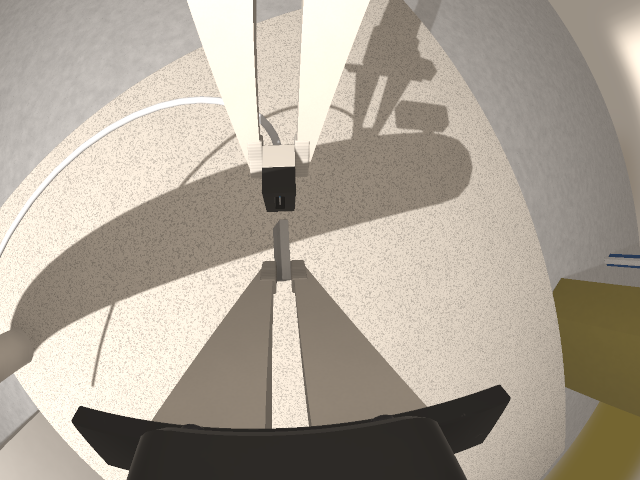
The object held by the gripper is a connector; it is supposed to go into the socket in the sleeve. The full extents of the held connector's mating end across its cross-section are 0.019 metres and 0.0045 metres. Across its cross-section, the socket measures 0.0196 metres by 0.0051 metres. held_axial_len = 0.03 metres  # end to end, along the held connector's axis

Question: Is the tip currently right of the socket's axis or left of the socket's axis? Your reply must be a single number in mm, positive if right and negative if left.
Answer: 0
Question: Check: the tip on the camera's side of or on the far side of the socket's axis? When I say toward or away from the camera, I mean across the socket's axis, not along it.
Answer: far side
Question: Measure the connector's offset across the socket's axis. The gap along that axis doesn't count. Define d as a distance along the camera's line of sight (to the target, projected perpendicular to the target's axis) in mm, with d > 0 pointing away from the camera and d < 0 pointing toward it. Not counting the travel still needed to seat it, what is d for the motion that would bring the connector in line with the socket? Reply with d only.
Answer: -10
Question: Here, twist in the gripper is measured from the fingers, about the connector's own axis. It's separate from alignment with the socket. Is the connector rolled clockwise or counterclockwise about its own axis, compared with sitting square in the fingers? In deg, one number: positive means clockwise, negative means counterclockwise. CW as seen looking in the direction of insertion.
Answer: 13
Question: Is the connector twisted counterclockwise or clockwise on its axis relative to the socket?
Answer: clockwise
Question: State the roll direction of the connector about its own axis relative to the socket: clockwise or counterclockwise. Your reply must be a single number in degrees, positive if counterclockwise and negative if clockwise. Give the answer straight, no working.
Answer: -13
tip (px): (280,223)
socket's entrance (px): (279,203)
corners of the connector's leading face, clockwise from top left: (279,219), (288,219), (280,228), (272,228)
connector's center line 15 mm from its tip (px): (281,252)
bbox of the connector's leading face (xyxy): [272, 219, 288, 228]
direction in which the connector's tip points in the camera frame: [-0.07, -0.98, 0.18]
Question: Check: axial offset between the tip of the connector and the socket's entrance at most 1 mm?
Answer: no
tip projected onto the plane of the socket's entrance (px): (279,209)
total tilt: 1°
